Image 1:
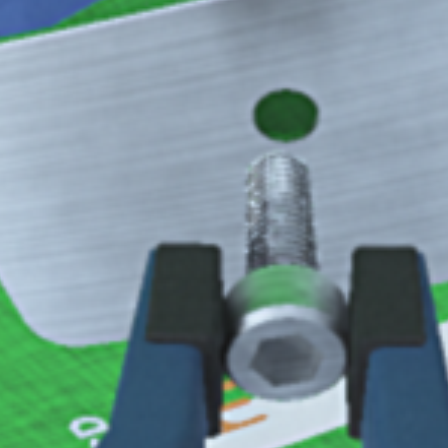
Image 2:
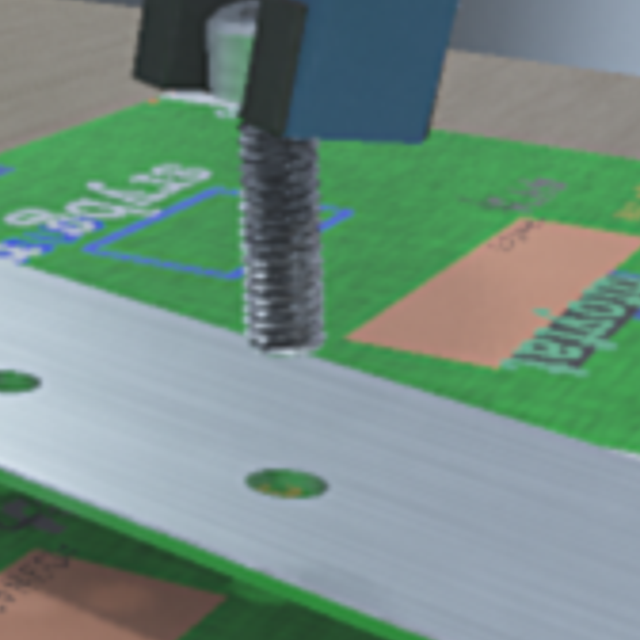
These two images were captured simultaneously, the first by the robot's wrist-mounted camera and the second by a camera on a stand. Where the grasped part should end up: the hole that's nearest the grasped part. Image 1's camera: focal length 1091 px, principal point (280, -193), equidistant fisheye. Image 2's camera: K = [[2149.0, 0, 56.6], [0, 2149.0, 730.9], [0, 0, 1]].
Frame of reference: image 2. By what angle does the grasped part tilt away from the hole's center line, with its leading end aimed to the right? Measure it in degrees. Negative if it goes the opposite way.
8
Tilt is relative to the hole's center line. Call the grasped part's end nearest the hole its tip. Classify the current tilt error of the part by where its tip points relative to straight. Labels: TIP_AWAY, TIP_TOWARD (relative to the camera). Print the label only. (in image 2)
TIP_AWAY
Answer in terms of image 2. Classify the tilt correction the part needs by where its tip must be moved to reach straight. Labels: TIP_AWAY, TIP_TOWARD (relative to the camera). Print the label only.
TIP_TOWARD
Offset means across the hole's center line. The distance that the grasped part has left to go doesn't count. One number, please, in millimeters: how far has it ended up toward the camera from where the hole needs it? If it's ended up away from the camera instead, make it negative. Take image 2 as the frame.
+3.1 mm
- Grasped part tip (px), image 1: (278, 177)
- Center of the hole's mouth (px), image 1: (286, 116)
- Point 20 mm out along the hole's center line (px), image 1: (286, 197)
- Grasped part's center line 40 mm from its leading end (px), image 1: (286, 357)
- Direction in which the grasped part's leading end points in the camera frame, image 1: [-0.03, -0.23, 0.97]
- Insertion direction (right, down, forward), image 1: [0.00, -0.37, 0.93]
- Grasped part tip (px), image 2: (285, 344)
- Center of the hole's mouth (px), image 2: (286, 483)
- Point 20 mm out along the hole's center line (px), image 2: (302, 334)
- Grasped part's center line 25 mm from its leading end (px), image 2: (278, 145)
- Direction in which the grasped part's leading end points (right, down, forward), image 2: [0.09, 0.86, 0.50]
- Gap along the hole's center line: 19.5 mm
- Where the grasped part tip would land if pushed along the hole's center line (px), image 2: (270, 490)
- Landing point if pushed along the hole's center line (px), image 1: (278, 99)
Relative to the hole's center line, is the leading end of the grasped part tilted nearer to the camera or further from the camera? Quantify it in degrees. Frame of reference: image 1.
Further, 8 degrees
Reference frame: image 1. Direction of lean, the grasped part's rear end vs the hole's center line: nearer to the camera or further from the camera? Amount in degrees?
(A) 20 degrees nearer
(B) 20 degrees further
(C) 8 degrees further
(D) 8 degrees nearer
D
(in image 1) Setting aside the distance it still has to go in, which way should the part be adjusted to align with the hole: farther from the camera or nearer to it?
Farther
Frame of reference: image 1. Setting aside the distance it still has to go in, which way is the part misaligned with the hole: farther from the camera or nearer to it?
Nearer
